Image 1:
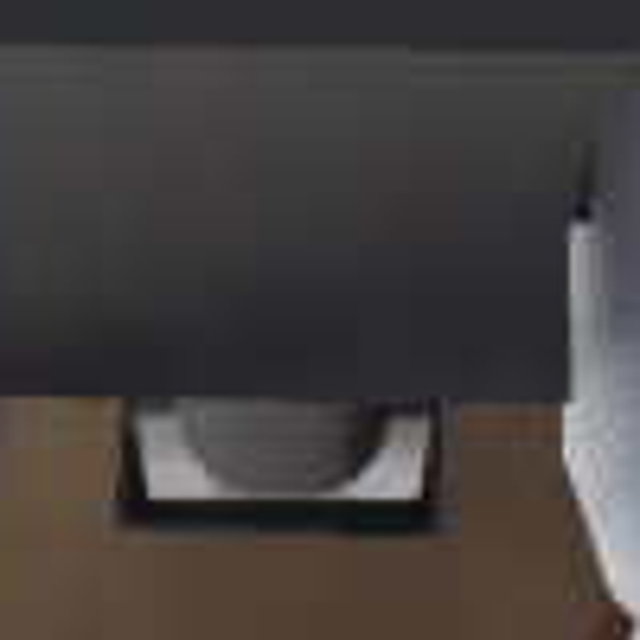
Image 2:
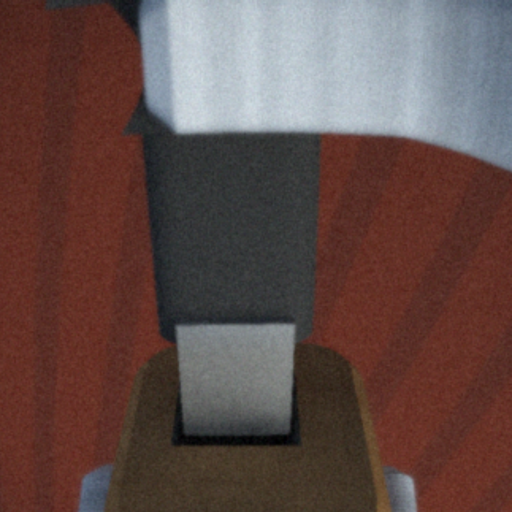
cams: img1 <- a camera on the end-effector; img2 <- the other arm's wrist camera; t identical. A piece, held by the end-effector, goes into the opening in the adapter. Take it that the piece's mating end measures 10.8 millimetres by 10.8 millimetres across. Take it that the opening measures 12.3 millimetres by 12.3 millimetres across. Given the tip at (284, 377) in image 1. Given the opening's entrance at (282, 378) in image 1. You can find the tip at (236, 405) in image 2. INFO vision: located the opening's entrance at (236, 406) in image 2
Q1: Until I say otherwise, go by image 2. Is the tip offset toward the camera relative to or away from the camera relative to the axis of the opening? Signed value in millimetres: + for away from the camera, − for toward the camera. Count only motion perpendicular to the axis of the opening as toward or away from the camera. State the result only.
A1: 0.1
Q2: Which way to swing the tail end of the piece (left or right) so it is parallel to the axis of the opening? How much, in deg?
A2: 0°
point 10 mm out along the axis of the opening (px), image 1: (283, 304)
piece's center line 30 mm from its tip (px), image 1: (287, 105)
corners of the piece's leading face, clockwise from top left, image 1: (164, 259), (407, 262), (408, 497), (157, 494)
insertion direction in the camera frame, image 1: [0.02, 0.45, 0.89]
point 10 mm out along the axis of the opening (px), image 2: (235, 327)
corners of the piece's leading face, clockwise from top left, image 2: (191, 379), (281, 378), (286, 434), (187, 435)
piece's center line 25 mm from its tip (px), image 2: (232, 182)
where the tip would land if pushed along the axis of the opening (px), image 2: (236, 406)
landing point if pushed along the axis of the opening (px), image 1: (284, 378)
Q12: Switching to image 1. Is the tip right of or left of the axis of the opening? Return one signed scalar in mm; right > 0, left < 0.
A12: 0.1
